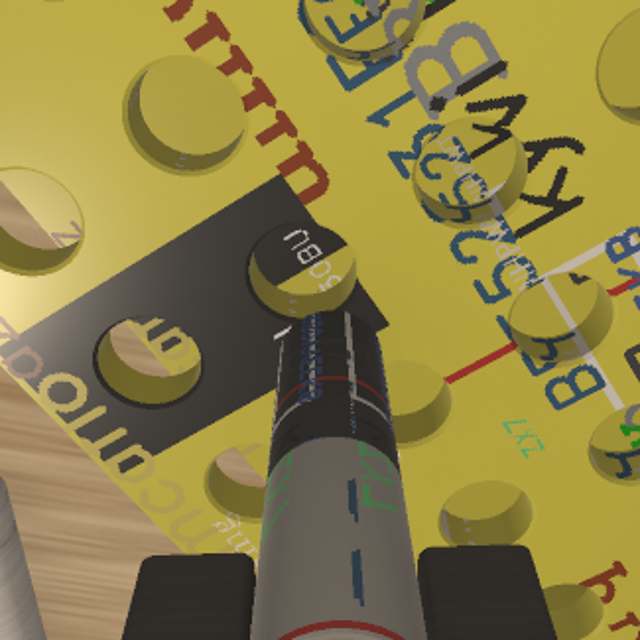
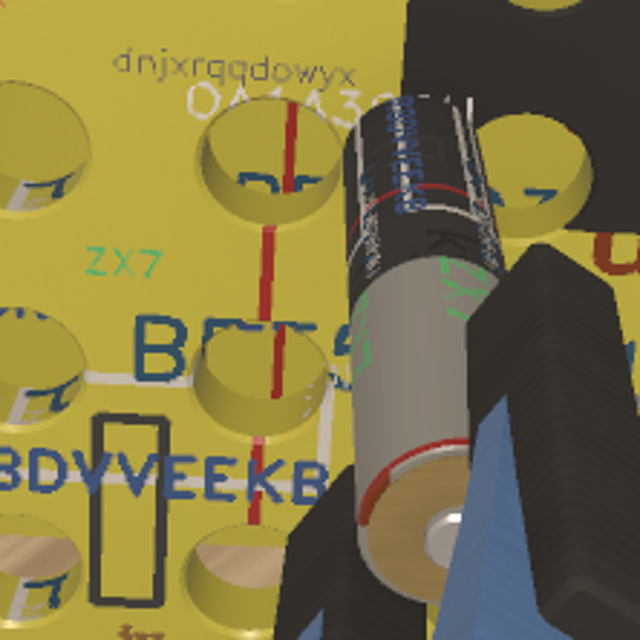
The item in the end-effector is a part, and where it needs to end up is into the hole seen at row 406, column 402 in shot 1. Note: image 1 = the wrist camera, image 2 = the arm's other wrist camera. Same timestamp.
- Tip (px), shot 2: (411, 154)
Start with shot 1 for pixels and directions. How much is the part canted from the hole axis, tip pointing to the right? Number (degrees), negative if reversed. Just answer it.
0
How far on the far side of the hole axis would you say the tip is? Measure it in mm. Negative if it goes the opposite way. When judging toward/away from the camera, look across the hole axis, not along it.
-11.5
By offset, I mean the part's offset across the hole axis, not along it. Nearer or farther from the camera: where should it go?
farther
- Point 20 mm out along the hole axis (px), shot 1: (420, 514)
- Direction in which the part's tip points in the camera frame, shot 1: [-0.02, -0.27, 0.96]
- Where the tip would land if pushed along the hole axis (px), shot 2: (411, 145)
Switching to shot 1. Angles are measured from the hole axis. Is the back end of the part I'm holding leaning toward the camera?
Yes.
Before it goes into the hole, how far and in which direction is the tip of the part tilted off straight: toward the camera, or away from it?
5° away from the camera
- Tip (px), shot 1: (330, 355)
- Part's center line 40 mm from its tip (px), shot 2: (446, 429)
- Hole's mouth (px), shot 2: (270, 165)
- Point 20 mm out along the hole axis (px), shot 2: (249, 273)
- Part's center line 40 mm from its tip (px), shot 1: (337, 594)
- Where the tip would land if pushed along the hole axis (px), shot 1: (330, 347)
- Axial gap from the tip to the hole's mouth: 1.9 mm
